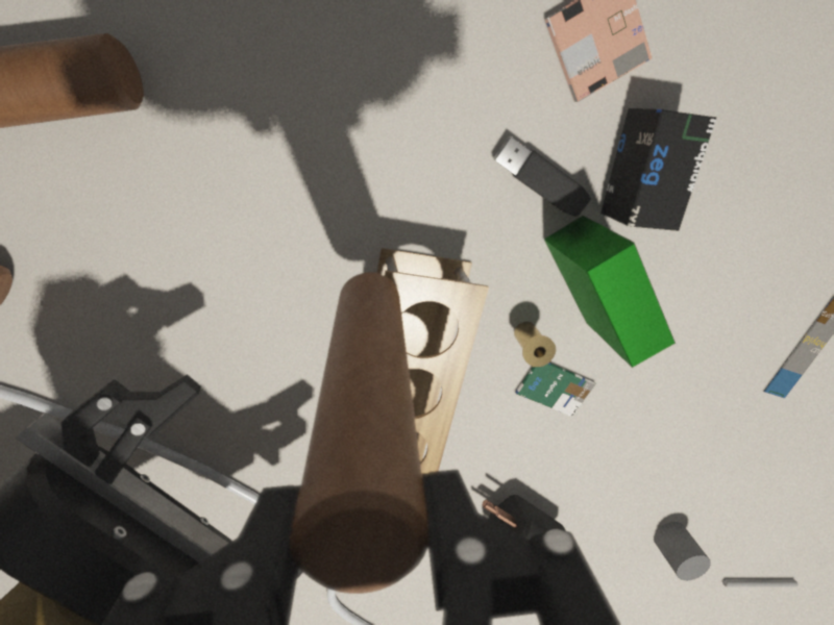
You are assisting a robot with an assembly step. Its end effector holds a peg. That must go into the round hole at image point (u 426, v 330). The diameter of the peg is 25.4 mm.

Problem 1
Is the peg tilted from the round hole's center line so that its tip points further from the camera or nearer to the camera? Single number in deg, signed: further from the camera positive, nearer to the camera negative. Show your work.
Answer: Tip at (369, 299)
50 mm back along its center line: (367, 358)
If it were straight, that would be at (374, 359)
The difference has a component of 3.1 px nearer to the camera
At about 2.71 px/mm, that's 3.1 / 2.71 = 1.1 mm
Its rear end leans asin(1.1 / 50) = 1° that way, so its tip points further from the camera
Answer: 1

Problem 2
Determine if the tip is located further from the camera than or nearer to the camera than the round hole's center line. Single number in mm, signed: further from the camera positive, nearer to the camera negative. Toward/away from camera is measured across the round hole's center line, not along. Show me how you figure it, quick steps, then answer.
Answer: Tip at (369, 299), round hole at (426, 330)
Gap along the axis ≈ 1.6 mm
Pushed straight in, it lands at (369, 297)
Its miss has a component of 43.1 px nearer to the camera
Scale that way ≈ 2.09 px/mm
Offset = 43.1 / 2.09 = 20.6 mm
Answer: -20.6

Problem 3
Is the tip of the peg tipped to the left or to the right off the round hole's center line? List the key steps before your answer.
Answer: Tip at (369, 299)
50 mm back along its center line: (367, 358)
If it were straight, that would be at (374, 359)
The difference has a component of 5.9 px to the left
At about 3.13 px/mm, that's 5.9 / 3.13 = 1.9 mm
Its rear end leans asin(1.9 / 50) = 2° that way, so its tip points to the right
Answer: right

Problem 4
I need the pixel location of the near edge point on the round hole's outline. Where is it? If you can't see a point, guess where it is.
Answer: (421, 301)

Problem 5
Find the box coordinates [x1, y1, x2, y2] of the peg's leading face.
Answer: [344, 275, 395, 322]

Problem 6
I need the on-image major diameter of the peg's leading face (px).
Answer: 51 px

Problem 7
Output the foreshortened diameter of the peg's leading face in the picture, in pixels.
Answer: 47 px

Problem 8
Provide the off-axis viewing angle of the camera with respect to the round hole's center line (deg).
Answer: 28 degrees

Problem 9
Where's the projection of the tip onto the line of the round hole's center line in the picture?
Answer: (427, 332)
